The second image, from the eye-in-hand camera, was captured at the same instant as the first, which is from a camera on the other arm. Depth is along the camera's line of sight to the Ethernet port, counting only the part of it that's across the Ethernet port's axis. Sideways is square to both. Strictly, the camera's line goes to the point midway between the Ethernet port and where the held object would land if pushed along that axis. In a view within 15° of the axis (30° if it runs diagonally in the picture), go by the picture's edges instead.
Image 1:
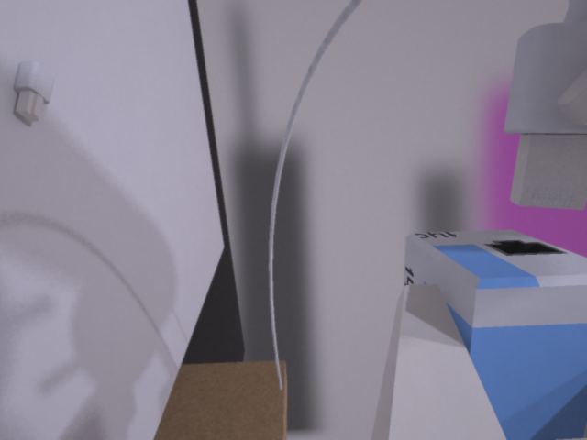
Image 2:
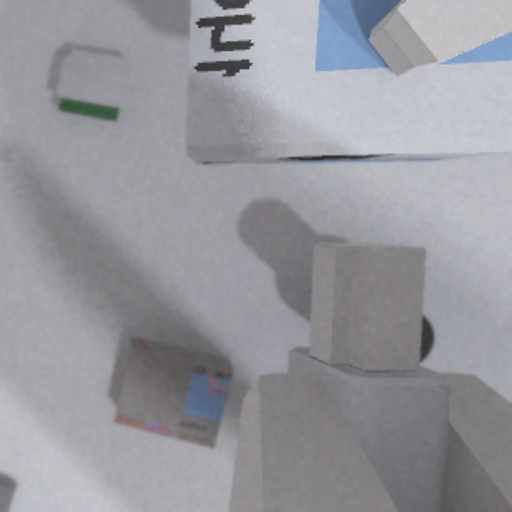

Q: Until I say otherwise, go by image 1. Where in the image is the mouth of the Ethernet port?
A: (523, 248)
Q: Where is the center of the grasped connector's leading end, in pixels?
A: (544, 205)
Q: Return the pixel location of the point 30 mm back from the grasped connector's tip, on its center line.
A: (573, 54)
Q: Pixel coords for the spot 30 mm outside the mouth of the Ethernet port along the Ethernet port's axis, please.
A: (540, 115)
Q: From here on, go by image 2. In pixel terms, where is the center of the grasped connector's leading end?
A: (367, 244)
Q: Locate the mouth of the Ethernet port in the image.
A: (336, 157)
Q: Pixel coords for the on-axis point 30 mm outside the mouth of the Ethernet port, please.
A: (321, 385)
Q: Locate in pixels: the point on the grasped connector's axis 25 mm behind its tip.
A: (358, 436)
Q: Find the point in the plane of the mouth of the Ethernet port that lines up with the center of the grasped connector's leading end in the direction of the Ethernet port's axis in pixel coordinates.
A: (374, 156)
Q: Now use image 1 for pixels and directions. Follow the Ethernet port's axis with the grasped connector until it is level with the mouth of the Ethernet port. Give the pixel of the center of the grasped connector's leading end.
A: (537, 254)
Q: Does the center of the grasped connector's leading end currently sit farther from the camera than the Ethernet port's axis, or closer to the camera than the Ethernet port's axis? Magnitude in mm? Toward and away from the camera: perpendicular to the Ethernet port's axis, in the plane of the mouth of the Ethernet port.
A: closer, 3.0 mm
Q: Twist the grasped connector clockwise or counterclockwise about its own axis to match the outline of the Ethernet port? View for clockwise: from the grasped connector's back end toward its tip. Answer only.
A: counterclockwise
